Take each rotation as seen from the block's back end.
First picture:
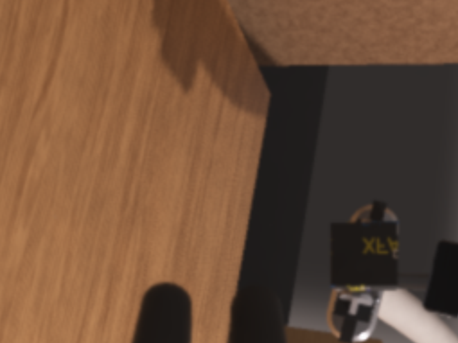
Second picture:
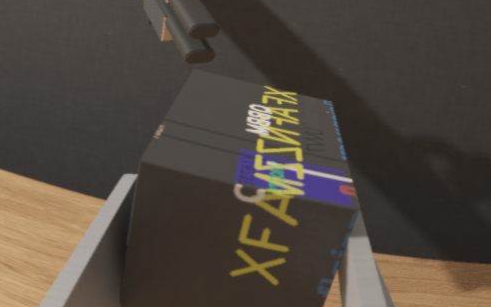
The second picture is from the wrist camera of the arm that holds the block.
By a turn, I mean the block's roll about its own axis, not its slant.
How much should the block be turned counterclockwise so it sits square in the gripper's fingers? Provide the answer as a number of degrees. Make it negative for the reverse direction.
14
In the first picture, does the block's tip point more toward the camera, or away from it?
toward
